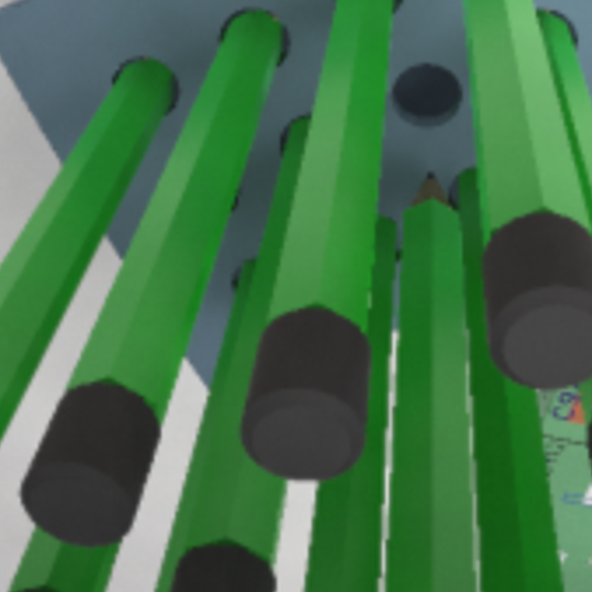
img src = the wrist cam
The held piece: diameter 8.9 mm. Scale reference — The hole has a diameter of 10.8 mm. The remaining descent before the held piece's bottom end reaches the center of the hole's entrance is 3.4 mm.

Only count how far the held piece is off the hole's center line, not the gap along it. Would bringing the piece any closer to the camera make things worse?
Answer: No
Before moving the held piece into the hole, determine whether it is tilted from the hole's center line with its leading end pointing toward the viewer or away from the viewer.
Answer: Away
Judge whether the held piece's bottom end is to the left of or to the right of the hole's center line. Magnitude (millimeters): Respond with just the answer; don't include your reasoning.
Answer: 1 mm right
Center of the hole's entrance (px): (426, 95)
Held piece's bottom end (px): (430, 174)
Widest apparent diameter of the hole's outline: 71 px
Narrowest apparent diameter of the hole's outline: 64 px
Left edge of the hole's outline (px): (391, 95)
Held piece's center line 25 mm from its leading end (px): (430, 246)
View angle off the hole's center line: 22°
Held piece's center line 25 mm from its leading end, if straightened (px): (431, 251)
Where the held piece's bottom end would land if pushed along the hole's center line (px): (430, 165)
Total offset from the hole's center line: 12 mm
